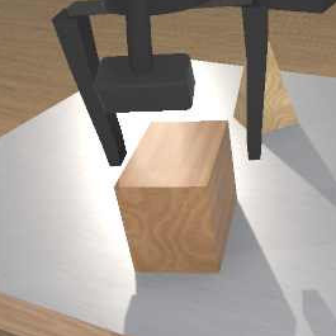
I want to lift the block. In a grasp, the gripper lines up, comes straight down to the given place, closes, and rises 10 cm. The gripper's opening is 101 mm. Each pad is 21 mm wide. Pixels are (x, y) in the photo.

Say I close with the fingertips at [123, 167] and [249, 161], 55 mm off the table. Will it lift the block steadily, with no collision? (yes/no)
yes
